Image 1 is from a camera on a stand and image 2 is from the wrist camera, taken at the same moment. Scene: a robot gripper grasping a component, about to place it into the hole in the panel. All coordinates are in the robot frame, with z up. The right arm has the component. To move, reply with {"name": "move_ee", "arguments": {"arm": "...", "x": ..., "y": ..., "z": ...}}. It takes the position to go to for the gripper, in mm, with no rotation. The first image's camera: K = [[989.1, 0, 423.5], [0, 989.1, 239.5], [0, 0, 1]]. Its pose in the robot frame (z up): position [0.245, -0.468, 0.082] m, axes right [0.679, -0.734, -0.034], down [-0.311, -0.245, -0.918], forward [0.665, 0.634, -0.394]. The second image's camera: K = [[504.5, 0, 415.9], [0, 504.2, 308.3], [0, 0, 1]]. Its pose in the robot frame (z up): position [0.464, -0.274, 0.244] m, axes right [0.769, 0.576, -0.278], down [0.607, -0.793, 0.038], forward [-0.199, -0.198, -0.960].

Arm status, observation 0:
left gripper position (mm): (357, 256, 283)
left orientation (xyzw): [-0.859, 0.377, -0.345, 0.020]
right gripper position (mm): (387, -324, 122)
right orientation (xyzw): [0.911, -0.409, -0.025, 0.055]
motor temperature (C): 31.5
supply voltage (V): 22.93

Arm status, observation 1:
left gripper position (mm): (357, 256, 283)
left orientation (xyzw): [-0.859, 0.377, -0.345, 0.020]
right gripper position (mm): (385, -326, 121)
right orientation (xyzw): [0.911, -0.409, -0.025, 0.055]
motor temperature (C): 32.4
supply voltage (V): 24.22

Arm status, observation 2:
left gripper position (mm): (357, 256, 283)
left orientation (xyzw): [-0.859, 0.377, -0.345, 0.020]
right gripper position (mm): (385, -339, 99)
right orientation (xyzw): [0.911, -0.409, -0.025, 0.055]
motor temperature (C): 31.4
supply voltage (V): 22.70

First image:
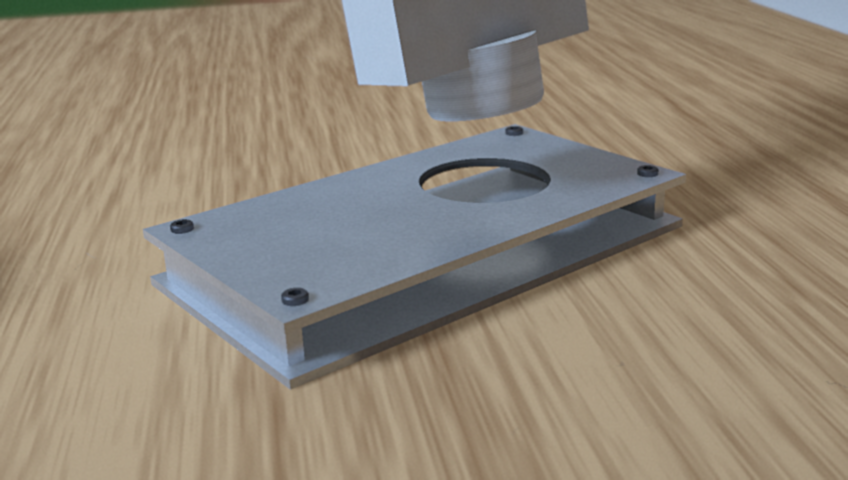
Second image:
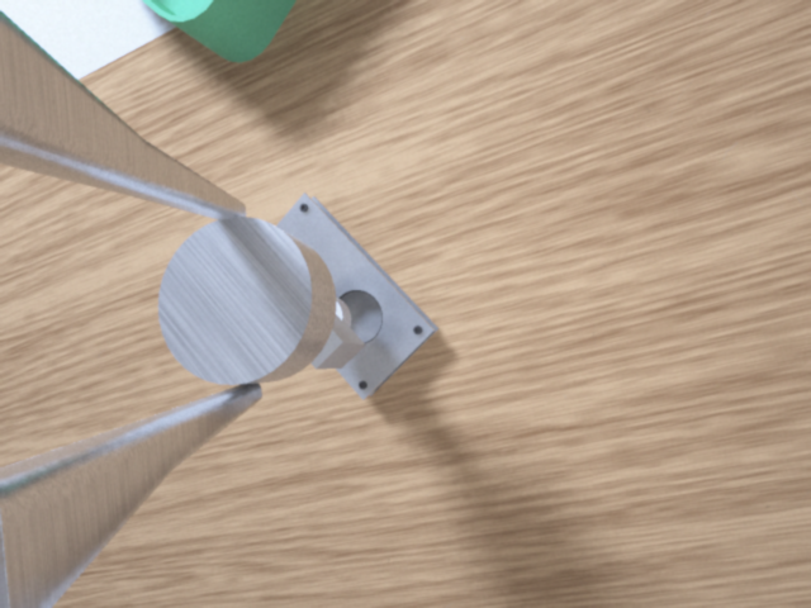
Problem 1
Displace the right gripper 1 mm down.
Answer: {"name": "move_ee", "arguments": {"arm": "right", "x": 385, "y": -339, "z": 98}}

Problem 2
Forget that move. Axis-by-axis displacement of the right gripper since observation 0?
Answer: (-2, -15, -23)

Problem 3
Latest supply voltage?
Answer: 22.70 V
